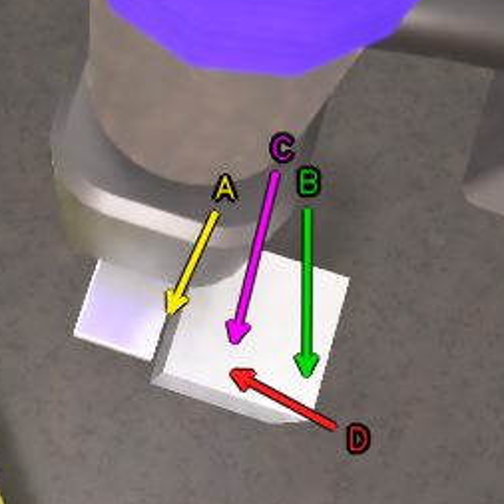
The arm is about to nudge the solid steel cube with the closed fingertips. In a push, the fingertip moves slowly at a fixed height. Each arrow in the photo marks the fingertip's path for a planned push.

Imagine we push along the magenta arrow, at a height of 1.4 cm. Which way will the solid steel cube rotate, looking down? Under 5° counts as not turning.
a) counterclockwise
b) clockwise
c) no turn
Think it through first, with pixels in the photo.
The push goes from [275, 174] to [234, 340].
In the photo, it goes mostly down.
The center of mass is at [241, 334]. Projected to the push's height, it's at [235, 338].
The push's line passes through the center of mass.
Pushing down, through the center of mass, slides it with almost no turn.
Answer: c
